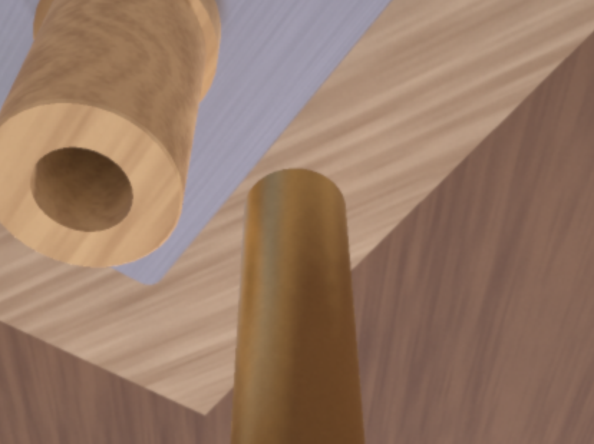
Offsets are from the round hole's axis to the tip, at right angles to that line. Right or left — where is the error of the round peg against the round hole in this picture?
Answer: Right
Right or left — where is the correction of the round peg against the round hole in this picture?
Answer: Left
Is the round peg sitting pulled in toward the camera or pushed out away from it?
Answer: Pulled in toward the camera, 8 mm.
